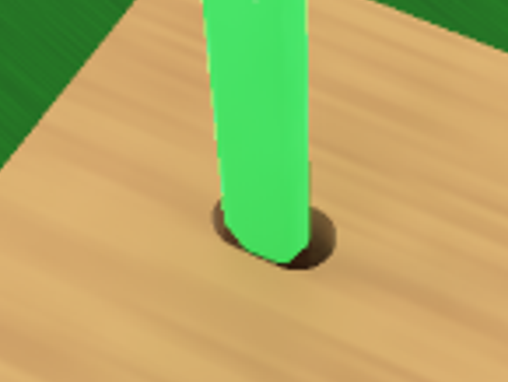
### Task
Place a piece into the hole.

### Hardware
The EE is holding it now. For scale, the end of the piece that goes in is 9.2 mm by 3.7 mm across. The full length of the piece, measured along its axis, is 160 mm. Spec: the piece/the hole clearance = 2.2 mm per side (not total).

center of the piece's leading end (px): (268, 248)
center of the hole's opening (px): (274, 227)
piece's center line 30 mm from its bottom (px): (257, 55)
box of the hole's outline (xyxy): [211, 185, 337, 270]
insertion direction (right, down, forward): [-0.02, 0.53, 0.85]
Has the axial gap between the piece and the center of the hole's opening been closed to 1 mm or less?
yes
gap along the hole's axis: 0.2 mm
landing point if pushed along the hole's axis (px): (268, 249)
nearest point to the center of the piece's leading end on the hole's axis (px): (274, 226)
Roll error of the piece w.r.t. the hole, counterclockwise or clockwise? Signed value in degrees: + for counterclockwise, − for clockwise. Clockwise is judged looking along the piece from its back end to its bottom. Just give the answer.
3
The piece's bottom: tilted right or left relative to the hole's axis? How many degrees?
0 degrees
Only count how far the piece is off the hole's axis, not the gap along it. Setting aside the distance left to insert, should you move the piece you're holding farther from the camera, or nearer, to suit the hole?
Farther
